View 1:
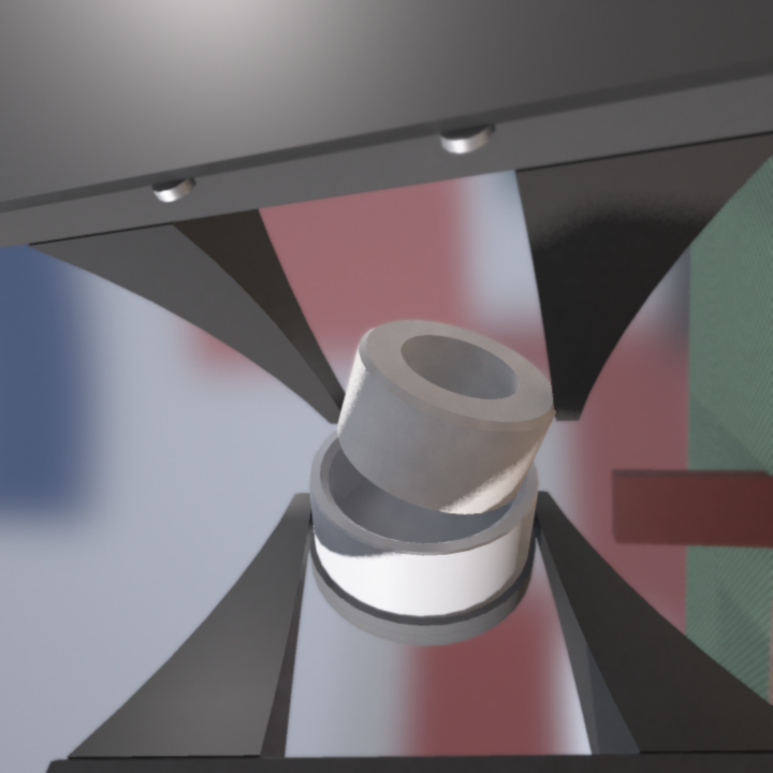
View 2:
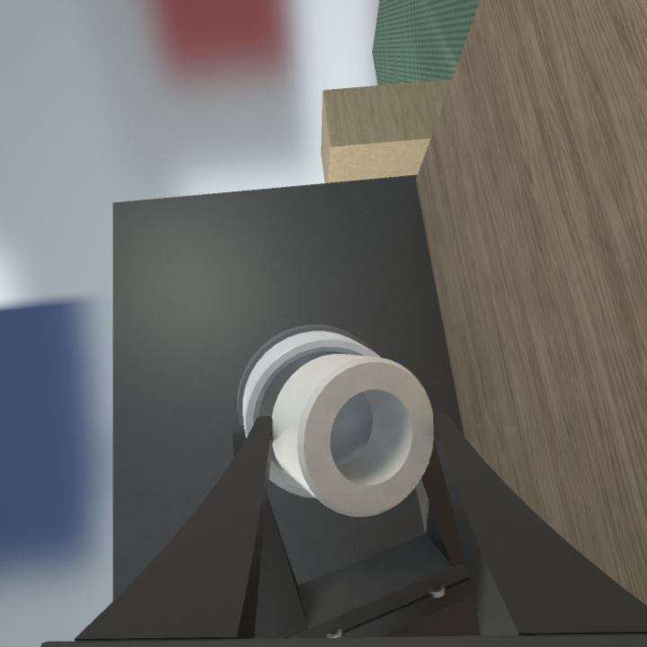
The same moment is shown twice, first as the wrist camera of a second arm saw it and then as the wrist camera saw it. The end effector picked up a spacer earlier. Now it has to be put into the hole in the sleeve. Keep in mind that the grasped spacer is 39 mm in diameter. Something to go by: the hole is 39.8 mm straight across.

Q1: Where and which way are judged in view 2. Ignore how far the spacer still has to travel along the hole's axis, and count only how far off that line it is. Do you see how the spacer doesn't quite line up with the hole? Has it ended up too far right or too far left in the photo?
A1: It's ended up too far right.
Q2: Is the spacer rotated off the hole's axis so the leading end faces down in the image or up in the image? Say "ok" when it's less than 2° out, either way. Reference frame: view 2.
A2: down
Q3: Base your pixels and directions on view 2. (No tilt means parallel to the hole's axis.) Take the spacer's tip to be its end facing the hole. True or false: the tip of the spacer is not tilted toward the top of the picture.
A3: True
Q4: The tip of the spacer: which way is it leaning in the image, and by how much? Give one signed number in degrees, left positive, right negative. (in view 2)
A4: 14°
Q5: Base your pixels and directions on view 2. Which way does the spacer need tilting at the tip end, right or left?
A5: Right
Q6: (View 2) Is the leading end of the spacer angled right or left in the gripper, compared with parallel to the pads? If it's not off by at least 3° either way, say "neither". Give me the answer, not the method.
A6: left
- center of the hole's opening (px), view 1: (422, 466)
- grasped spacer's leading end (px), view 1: (430, 446)
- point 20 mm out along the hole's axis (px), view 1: (424, 385)
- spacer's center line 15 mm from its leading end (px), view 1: (453, 384)
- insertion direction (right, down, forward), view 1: [0.02, 0.85, 0.53]
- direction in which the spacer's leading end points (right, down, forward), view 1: [-0.25, 0.84, 0.48]
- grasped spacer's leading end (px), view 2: (337, 423)
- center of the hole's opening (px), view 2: (327, 420)
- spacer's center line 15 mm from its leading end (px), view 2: (363, 433)
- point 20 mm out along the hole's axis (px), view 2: (343, 443)
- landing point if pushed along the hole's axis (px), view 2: (333, 418)
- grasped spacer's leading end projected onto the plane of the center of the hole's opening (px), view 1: (430, 466)
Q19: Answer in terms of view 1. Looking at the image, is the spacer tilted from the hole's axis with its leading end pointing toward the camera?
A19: yes
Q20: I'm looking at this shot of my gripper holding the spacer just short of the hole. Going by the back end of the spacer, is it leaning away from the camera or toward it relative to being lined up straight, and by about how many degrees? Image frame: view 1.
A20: Away from the camera, 3°
